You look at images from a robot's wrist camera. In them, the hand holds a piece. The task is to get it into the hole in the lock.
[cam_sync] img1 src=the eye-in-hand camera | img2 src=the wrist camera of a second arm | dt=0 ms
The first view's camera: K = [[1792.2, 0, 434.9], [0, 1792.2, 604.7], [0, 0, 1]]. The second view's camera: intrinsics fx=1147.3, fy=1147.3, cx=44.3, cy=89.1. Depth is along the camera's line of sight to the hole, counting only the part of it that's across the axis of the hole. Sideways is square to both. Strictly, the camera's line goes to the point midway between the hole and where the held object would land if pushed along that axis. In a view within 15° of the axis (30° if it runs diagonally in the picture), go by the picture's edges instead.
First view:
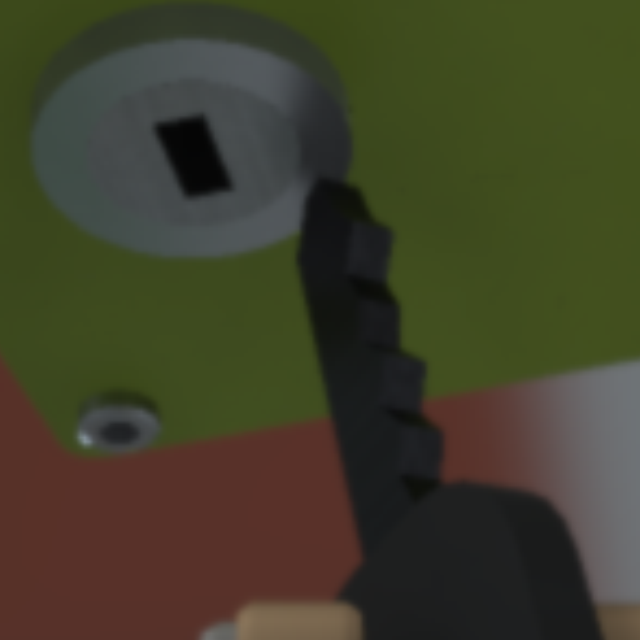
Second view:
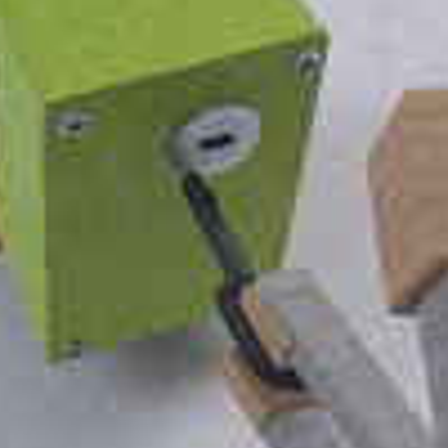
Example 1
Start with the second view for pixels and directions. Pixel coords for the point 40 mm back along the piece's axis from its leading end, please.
(284, 356)
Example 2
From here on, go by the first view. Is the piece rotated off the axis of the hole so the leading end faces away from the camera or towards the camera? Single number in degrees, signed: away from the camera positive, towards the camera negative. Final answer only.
1
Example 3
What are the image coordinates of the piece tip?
(331, 192)
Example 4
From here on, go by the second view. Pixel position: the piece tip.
(190, 175)
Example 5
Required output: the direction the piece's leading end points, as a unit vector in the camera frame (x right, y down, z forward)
[-0.33, -0.73, 0.60]
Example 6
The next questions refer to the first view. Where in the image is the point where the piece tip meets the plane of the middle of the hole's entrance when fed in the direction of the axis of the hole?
(331, 188)
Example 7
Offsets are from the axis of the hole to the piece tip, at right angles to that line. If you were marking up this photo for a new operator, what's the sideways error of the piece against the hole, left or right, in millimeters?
Right, 8.0 mm
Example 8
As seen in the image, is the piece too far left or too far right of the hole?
Too far right
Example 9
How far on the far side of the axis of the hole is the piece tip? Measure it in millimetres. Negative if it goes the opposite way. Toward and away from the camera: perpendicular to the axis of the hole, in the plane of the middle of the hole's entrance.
3.4
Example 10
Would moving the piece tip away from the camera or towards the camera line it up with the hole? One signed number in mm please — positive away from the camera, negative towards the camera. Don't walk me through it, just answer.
-3.4
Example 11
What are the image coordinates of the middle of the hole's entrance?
(194, 157)
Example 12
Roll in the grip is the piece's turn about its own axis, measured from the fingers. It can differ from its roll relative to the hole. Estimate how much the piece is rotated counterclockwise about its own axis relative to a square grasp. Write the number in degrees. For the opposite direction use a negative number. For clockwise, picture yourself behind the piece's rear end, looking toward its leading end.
-31
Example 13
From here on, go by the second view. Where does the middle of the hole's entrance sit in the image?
(216, 142)
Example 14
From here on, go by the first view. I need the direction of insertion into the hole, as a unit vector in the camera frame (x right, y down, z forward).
[-0.10, -0.89, 0.45]
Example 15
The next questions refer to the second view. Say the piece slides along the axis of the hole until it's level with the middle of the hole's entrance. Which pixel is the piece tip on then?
(189, 174)
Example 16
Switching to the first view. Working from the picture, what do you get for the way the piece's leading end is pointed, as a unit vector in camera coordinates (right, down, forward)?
[-0.21, -0.86, 0.46]
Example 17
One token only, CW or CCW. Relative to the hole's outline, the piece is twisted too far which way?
CW
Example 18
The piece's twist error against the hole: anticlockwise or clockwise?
The twist error is clockwise.
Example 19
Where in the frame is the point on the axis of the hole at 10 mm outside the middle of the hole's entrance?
(201, 294)
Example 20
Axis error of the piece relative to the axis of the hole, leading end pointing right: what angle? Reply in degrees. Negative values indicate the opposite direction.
-6
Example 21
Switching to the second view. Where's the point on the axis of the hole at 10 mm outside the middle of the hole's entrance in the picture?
(239, 180)
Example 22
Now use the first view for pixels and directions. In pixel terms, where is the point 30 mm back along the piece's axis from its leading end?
(434, 619)
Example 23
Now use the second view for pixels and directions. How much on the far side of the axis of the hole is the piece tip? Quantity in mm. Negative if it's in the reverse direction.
4.5
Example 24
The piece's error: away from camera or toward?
Away from the camera.
